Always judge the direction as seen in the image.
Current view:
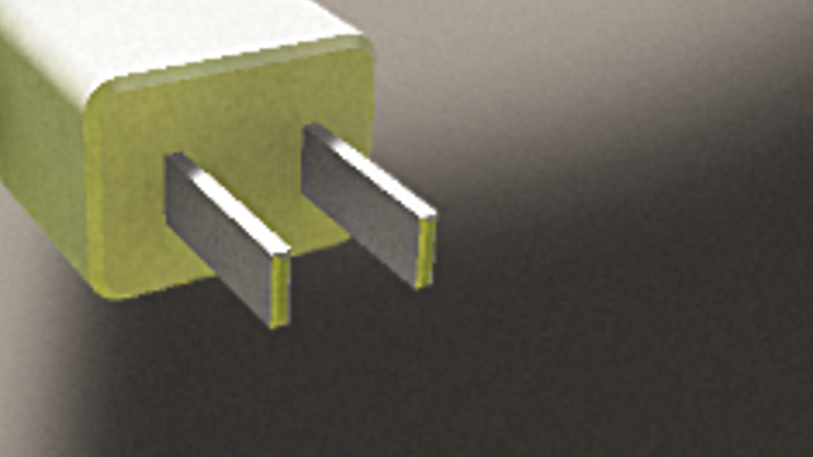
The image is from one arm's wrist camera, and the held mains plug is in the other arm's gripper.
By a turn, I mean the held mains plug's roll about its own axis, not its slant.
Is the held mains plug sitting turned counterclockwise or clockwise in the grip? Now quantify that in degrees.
Clockwise, 17°
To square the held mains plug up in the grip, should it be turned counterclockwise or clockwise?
Counterclockwise
